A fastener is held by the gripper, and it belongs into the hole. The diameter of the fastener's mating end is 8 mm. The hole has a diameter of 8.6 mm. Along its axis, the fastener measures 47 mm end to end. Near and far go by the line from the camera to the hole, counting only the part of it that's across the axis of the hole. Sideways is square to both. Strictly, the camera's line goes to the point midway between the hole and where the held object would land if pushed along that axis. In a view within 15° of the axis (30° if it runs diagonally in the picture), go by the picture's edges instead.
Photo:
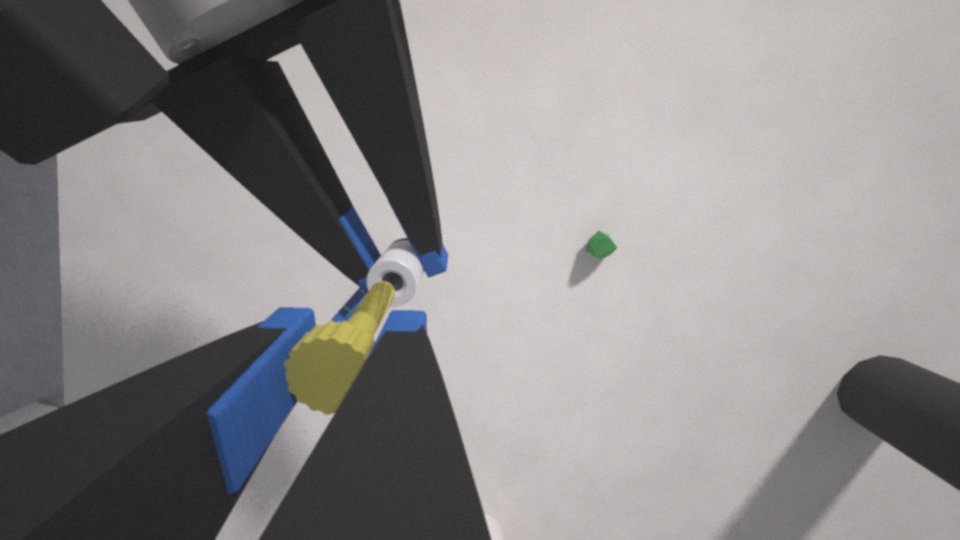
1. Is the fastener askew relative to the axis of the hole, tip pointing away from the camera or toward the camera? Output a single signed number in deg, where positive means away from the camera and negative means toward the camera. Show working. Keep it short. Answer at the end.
If it were straight, the fastener would be seen about 26° from end-on
It's seen about 26° from end-on
Its tail end leans 26 - 26 = 0°
Answer: 0

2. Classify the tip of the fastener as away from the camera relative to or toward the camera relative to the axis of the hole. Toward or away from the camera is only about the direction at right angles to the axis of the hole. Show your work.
Tip at (383, 291), hole at (391, 283)
Gap along the axis ≈ 21.6 mm
Pushed straight in, it lands at (397, 269)
Its miss has a component of 14.8 px toward the camera
Scale that way ≈ 2.43 px/mm
Offset = 14.8 / 2.43 = 6.1 mm
Answer: Toward

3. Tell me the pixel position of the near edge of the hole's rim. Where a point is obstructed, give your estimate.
(396, 274)

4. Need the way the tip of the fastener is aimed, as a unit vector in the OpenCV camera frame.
[0.00, -0.33, 0.94]

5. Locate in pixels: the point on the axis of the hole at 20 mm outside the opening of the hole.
(378, 305)

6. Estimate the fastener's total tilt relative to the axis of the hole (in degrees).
0°

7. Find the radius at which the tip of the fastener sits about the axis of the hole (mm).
6.2 mm
